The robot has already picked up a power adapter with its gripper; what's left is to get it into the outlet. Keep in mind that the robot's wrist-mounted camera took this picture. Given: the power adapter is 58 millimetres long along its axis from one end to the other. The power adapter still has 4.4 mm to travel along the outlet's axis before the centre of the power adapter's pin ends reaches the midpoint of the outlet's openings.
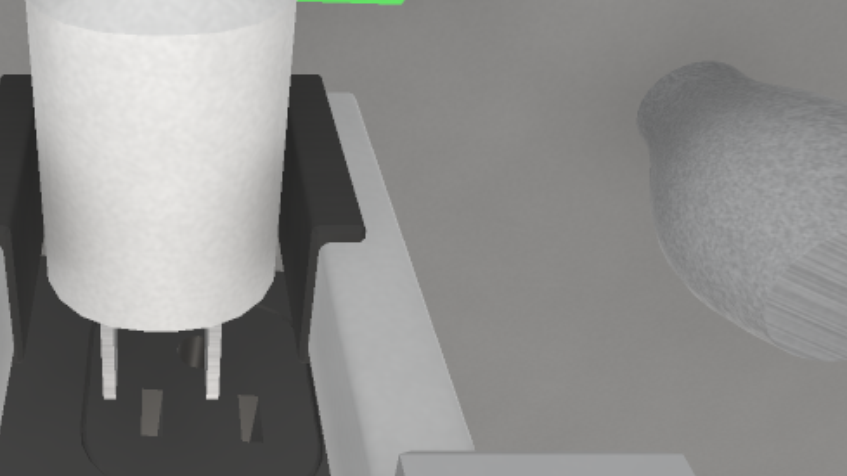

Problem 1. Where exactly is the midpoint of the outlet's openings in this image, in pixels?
[200, 384]
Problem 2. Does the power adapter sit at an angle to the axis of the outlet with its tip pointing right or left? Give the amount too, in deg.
Right, 5°
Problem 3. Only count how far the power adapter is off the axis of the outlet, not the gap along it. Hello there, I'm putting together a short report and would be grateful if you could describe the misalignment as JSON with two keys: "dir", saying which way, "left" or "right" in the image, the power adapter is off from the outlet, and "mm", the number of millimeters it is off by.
{"dir": "left", "mm": 5.7}
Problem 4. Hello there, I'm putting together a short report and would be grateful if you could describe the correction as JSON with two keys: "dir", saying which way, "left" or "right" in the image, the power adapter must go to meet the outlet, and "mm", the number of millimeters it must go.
{"dir": "right", "mm": 5.7}
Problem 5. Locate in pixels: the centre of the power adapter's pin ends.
[161, 351]
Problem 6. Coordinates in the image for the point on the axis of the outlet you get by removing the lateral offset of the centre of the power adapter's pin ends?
[203, 360]
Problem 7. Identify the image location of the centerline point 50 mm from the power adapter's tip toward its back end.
[161, 6]
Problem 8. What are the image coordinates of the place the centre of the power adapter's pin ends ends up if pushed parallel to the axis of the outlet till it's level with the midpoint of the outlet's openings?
[158, 375]
